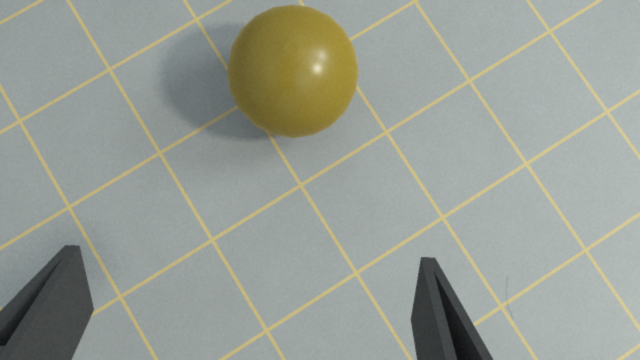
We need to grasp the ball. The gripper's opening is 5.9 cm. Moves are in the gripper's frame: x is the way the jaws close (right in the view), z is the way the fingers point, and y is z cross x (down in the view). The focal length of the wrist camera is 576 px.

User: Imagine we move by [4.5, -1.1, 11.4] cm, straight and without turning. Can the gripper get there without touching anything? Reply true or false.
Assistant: false

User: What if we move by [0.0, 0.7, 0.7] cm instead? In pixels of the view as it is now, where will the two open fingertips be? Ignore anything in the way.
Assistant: [105, 284] and [406, 294]

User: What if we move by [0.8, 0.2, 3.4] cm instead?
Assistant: [174, 190] and [428, 199]
